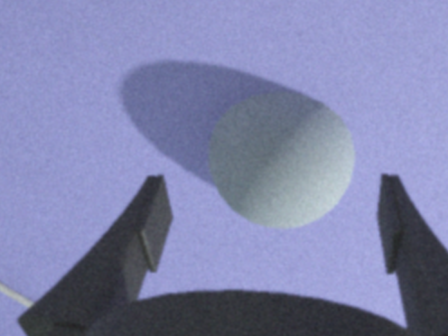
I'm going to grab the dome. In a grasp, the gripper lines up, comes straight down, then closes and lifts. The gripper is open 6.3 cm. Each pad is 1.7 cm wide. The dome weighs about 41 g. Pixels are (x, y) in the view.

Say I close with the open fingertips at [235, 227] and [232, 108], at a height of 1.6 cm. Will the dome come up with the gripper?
No
